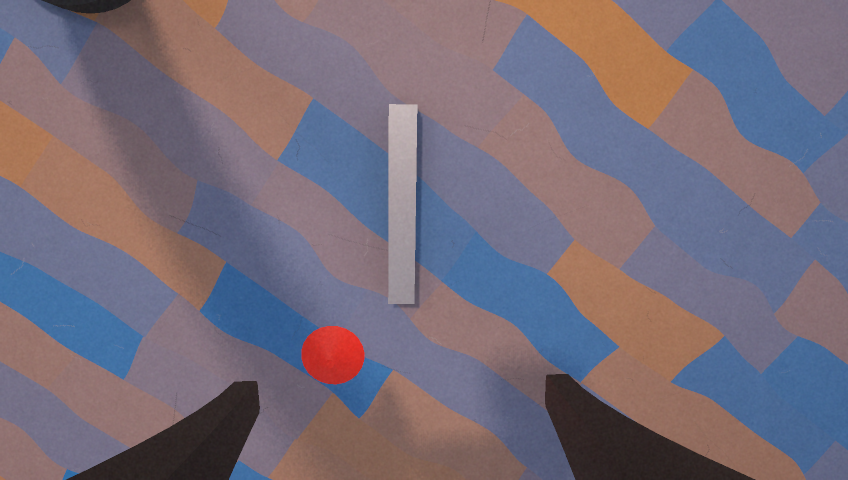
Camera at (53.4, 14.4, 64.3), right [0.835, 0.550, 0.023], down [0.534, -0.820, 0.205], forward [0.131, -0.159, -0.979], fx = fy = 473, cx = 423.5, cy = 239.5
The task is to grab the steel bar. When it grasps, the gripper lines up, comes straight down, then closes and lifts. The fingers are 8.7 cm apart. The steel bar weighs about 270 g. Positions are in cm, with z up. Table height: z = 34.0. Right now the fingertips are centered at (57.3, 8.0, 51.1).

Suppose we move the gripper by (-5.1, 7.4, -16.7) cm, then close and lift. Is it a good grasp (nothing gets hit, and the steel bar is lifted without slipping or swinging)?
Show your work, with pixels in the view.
Open fingertips: (332, 115) and (475, 114)
Their height above the table: 0.5 cm
Way in: clear.
The fingers overlap it by 1.2 cm from their tips.
Width at the pads: 1.6 cm
Once gripped, the pads press on it head-on.
Weight: about 270 g
Center of mass: (402, 206), 5.7 cm horizontally from the middle of where it's gripped
The pads can hold that.
Answer: Yes

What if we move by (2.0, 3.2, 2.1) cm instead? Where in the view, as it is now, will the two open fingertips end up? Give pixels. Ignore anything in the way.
(364, 382) and (704, 374)

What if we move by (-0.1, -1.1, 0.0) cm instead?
(238, 421) and (521, 414)

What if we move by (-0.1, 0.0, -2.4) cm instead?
(277, 357) and (523, 352)

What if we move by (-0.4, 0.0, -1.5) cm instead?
(263, 365) and (523, 360)

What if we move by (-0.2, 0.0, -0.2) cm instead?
(254, 389) and (538, 383)

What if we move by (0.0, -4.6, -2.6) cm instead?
(220, 453) and (454, 447)

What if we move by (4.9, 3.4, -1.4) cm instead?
(450, 367) and (708, 361)

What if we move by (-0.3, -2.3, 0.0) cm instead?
(213, 448) and (494, 441)
